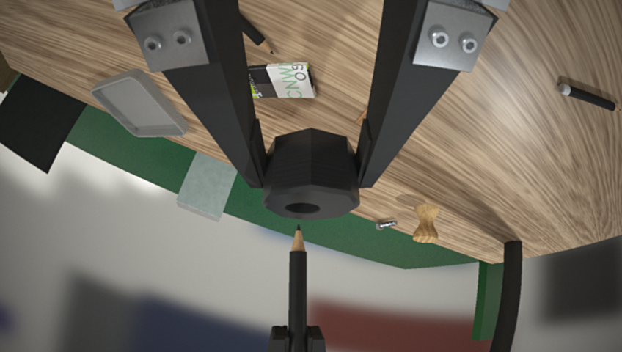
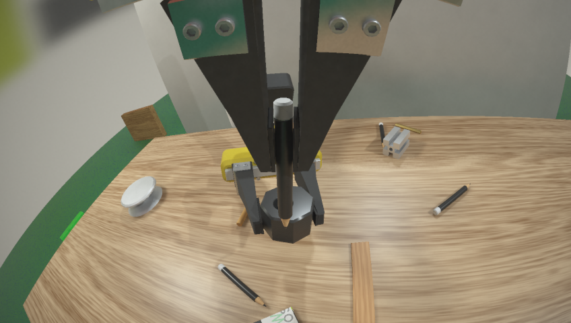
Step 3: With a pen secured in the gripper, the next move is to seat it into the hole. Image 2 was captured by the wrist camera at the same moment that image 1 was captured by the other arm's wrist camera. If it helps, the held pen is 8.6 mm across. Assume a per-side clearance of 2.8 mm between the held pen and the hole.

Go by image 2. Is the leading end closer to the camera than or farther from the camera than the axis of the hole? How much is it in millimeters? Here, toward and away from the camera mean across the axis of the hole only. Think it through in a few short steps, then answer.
Image 2: leading end at (285, 228), hole at (283, 203)
Image 1: leading end at (298, 224), hole at (302, 209)
Let g be the gap along the axis, d the offset away from image 2's camera, and s the offset to the right in image 2
s ≈ 1.3 mm
In image 2 it looks -16.7 mm out along the axis: 0.71 g + 0.7 d = -16.7
In image 1 it looks 7.7 mm out along the axis: 0.95 g - 0.31 d + 0.04 s = 7.7
Solving: g = 0.2 mm, d = -24.1 mm
Answer: 24.1 mm closer
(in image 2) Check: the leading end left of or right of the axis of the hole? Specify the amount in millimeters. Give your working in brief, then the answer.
Leading end at (285, 228), hole at (283, 203)
Gap along the axis ≈ 0.2 mm
Pushed straight in, it lands at (285, 228)
Its miss has a component of 2.0 px right
Scale that way ≈ 1.47 px/mm
Offset = 2.0 / 1.47 = 1.4 mm
Answer: 1.4 mm right
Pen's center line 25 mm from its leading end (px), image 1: (297, 274)
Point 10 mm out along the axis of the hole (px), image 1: (301, 232)
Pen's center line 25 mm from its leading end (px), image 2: (285, 201)
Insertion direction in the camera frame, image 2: [0.01, 0.82, 0.57]
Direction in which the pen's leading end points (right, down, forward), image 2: [0.01, 0.82, 0.57]
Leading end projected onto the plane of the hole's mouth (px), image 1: (298, 224)
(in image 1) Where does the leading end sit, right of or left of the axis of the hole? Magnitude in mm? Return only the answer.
1.5 mm left
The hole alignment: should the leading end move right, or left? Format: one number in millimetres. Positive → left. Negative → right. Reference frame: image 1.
-1.5
